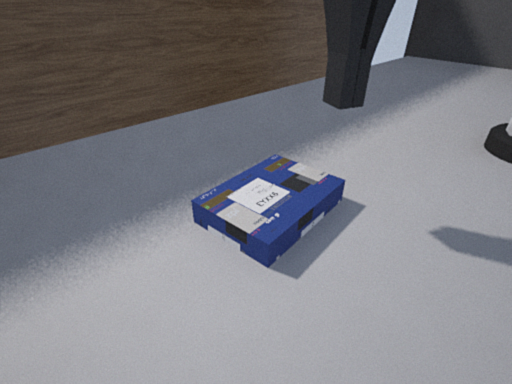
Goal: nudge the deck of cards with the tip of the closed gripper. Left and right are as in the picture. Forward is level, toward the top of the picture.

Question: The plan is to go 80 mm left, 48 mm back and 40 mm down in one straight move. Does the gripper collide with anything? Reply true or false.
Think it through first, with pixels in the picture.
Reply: Path of the gripper's tip: (342, 103) to (213, 194)
Height above the table: 83 mm to 43 mm
Nothing is in the way.
Answer: false
